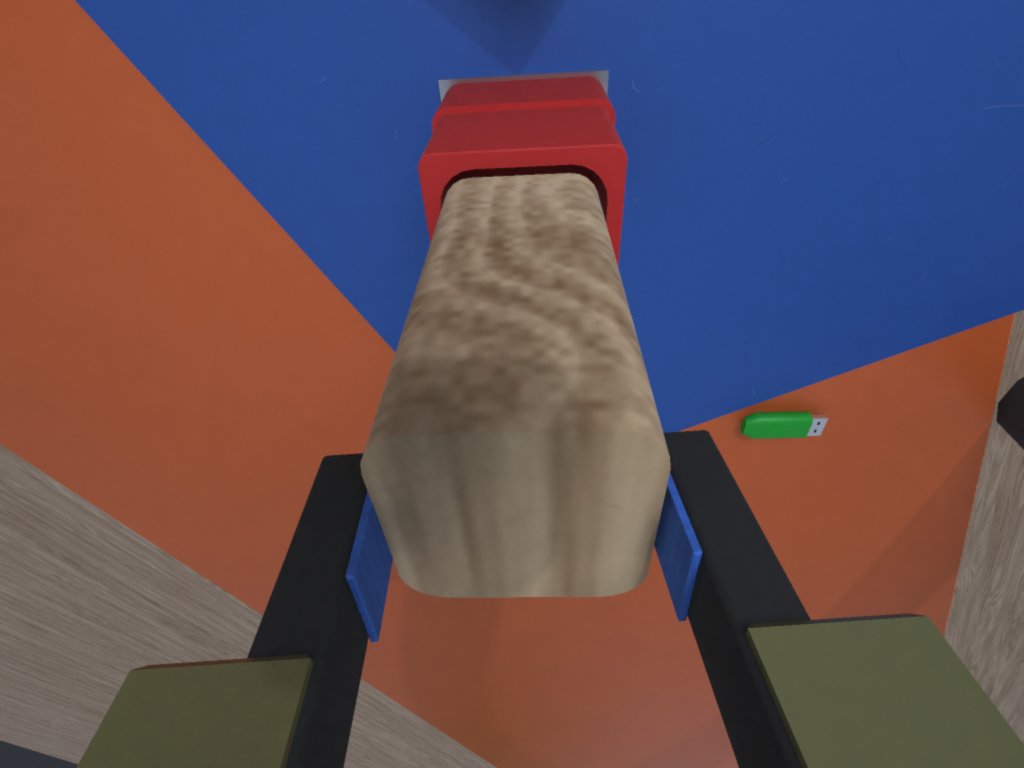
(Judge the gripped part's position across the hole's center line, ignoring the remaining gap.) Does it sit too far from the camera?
No.
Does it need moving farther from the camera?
Yes.
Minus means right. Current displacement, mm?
0.6 mm
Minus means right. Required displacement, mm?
-0.6 mm
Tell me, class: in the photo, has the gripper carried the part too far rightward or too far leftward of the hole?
It has carried it too far leftward.
